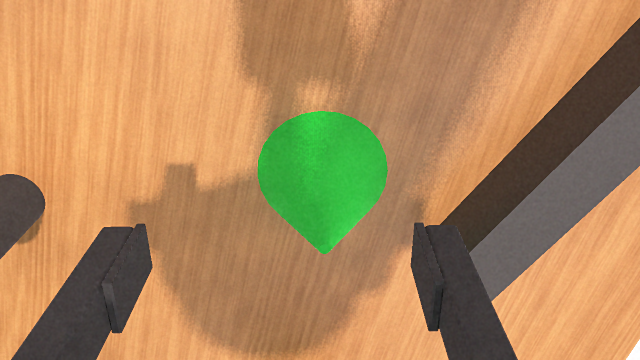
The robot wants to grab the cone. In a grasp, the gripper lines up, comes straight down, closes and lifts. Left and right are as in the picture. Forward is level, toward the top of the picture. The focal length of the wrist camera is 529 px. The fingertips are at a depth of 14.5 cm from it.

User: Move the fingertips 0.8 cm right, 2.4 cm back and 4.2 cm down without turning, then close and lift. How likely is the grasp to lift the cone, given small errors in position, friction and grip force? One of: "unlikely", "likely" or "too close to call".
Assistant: too close to call

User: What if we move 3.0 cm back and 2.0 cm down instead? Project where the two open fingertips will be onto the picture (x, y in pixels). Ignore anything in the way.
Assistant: (179, 288) and (395, 287)

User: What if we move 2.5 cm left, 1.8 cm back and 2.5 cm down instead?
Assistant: (103, 250) and (321, 248)

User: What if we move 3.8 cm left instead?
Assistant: (10, 246) and (273, 244)

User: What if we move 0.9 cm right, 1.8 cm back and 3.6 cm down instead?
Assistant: (211, 233) and (416, 232)

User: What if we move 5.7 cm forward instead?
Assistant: (114, 33) and (431, 32)

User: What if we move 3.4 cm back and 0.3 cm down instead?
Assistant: (167, 332) and (402, 331)

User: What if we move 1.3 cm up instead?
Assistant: (135, 273) and (420, 271)
